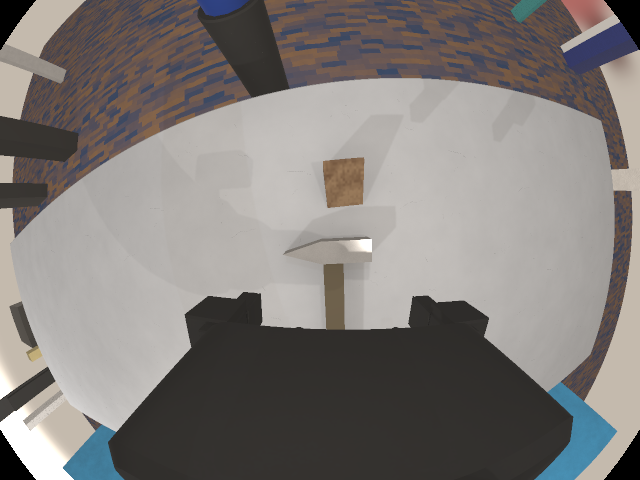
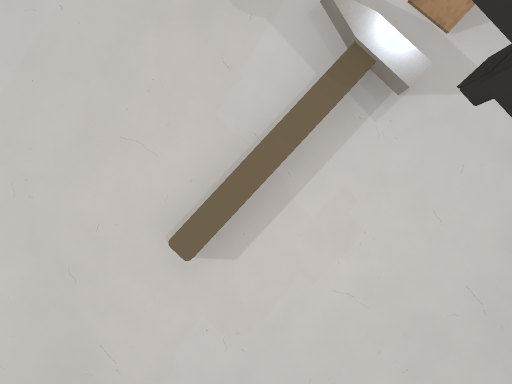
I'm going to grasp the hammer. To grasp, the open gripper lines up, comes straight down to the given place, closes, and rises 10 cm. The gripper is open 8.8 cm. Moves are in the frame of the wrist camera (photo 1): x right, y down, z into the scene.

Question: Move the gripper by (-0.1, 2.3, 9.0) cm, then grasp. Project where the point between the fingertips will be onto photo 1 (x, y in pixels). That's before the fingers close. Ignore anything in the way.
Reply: (329, 306)

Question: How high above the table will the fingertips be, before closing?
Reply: 1.3 cm

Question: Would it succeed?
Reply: Yes.

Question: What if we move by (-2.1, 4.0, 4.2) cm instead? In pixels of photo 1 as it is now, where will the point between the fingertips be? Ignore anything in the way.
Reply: (306, 342)

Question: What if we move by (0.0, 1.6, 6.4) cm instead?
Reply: (332, 306)
